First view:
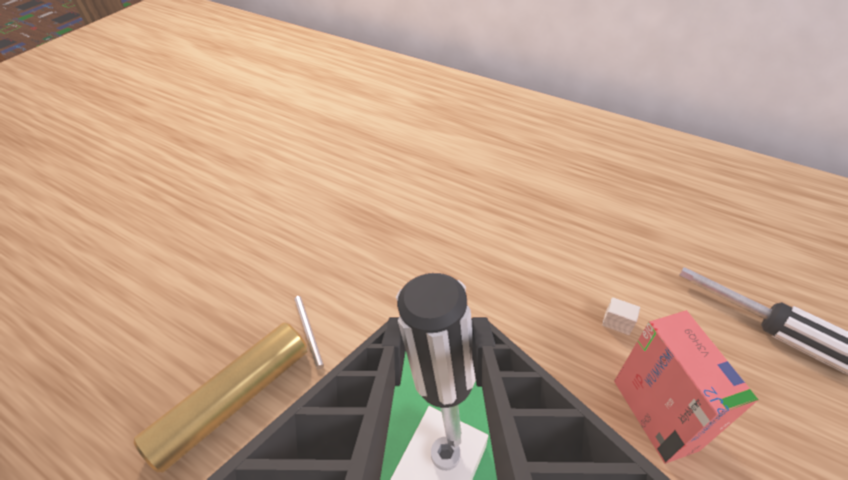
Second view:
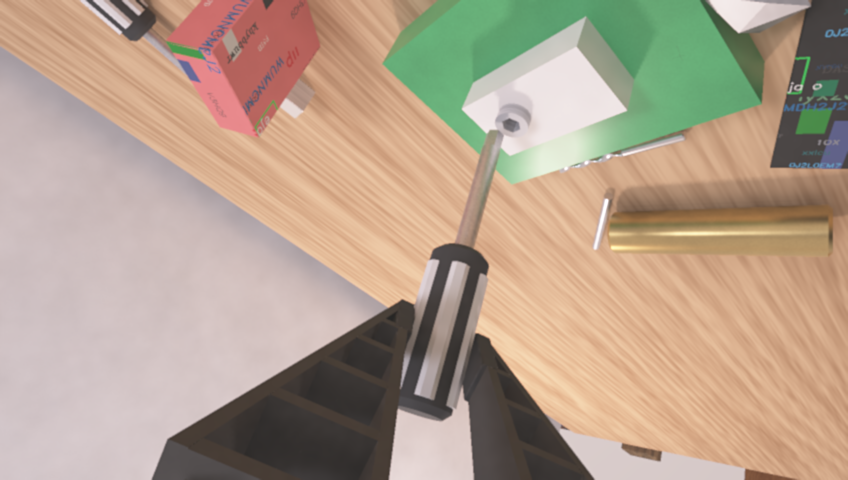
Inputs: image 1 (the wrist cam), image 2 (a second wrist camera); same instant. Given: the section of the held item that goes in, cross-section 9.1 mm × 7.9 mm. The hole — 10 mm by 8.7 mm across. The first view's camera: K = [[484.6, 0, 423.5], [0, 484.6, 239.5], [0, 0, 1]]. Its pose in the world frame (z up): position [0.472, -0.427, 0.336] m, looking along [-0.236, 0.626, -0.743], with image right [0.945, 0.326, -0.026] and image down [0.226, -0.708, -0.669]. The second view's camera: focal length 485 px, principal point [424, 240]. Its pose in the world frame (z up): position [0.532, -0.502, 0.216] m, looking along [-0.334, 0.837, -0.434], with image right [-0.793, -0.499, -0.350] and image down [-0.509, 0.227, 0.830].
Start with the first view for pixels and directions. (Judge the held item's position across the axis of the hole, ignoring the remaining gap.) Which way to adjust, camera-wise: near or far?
Near.

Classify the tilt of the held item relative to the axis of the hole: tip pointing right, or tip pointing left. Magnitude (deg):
4.8° right
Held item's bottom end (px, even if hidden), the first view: [454, 439]
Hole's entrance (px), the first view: [445, 451]
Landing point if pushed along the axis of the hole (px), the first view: [454, 442]
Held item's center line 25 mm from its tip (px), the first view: [451, 421]
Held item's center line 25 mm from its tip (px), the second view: [484, 174]
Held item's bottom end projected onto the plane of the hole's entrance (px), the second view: [498, 126]

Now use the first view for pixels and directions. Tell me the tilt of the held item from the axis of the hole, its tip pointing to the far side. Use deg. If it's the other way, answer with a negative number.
-0.9

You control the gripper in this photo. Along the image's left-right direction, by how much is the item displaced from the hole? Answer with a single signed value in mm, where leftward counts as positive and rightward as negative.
-4.9 mm

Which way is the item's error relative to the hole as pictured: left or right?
Right
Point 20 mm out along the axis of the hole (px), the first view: [445, 438]
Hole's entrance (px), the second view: [511, 125]
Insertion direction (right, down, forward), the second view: [0.35, -0.83, 0.43]
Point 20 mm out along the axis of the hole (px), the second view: [499, 155]
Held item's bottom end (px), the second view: [495, 134]
